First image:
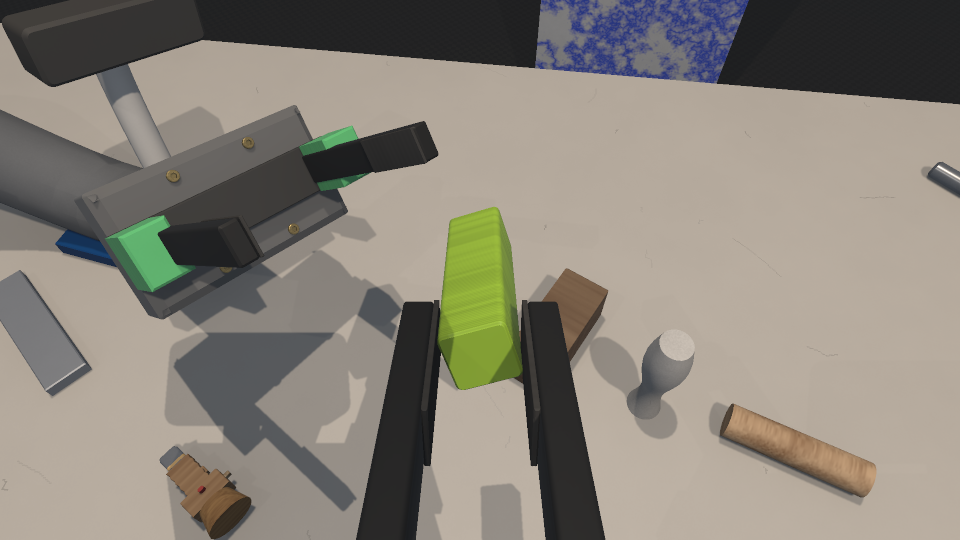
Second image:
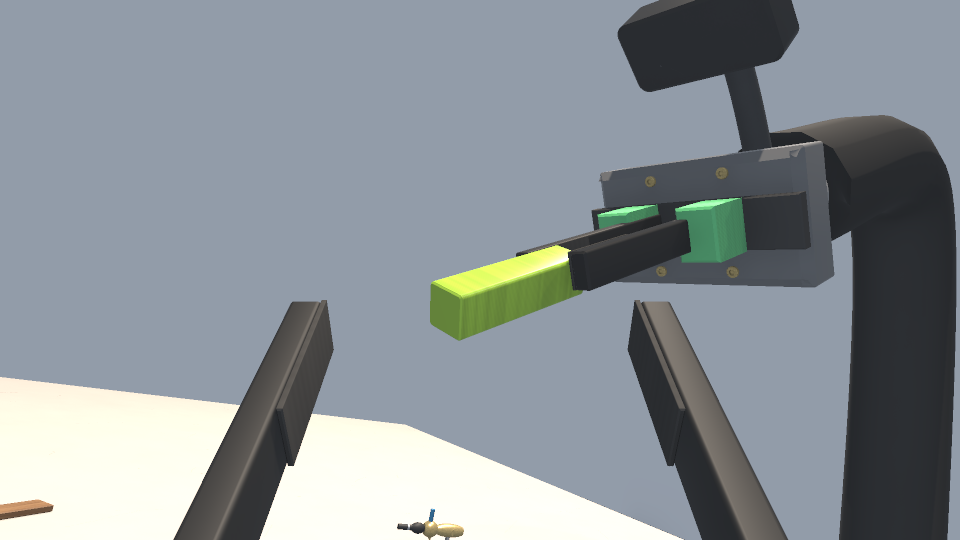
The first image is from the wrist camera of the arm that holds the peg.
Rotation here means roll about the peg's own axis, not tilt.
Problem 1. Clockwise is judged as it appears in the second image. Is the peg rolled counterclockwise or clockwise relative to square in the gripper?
clockwise
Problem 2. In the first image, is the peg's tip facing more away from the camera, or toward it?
away
